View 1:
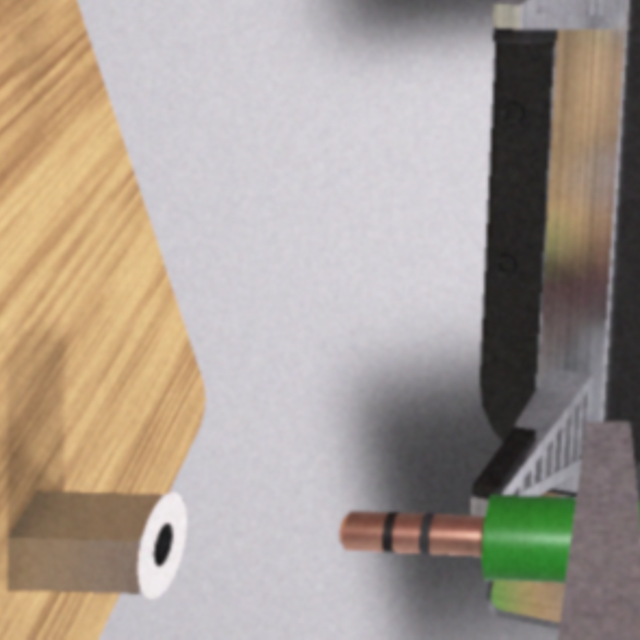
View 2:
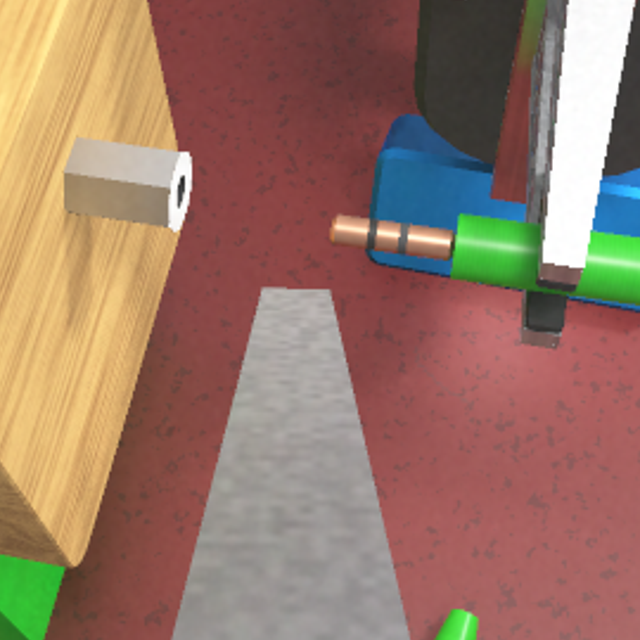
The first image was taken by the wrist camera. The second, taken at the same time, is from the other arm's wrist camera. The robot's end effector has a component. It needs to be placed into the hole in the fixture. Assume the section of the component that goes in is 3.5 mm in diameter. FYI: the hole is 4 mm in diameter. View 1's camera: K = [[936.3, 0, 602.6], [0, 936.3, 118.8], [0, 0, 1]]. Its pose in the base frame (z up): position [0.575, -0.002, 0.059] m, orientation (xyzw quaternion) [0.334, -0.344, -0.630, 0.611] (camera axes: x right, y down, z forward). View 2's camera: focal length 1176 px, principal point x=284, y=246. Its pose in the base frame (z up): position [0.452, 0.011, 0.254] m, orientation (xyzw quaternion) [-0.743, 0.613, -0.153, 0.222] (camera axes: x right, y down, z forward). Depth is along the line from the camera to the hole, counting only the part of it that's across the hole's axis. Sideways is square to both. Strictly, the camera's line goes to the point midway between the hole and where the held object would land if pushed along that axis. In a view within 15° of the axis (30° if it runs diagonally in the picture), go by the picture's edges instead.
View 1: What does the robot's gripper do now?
Shift the component 1.7 mm down in the image and 1.5 mm away from the camera. Then push it straight in.
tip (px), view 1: x=343, y=530
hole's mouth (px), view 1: x=163, y=544
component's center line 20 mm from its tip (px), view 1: x=551, y=538
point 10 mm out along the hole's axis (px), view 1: x=265, y=547
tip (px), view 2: x=331, y=229
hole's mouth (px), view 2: x=180, y=191
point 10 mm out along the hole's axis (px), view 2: x=265, y=204
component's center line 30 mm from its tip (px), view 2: x=599, y=266
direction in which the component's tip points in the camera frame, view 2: [-0.98, -0.14, 0.13]
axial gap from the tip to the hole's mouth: 17.8 mm
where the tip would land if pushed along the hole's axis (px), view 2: x=181, y=206
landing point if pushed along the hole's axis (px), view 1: x=160, y=524
